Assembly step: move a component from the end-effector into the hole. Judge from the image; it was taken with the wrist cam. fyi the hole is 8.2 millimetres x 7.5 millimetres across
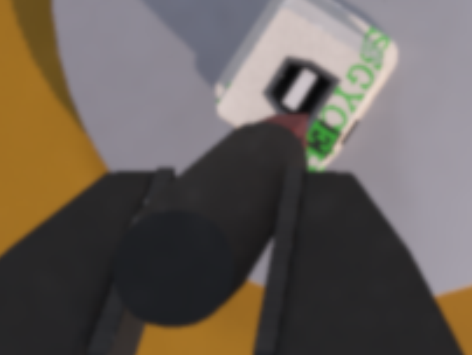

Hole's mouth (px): (299, 90)
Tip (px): (278, 146)
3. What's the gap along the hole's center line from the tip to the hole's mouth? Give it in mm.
Can't tell exactly from nearly end-on: probably 27 to 45 mm. A side view would settle it.
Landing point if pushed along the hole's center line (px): (303, 87)
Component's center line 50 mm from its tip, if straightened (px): (205, 323)
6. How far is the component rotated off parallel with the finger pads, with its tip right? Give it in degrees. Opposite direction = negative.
+2
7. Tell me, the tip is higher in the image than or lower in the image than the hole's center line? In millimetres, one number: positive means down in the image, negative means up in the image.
-0.5
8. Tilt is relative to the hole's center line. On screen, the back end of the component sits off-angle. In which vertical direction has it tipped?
Up
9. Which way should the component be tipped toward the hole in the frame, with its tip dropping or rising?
rising
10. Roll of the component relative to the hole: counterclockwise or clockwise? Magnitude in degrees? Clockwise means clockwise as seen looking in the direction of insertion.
Counterclockwise, 33°
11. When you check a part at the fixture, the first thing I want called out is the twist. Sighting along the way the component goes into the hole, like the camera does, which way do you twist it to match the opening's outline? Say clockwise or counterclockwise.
clockwise
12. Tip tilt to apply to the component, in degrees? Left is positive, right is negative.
+2°
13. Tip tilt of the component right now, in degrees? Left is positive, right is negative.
-2°
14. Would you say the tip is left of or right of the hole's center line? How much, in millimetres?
Right, 0.6 mm
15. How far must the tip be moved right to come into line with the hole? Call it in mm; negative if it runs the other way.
-0.6
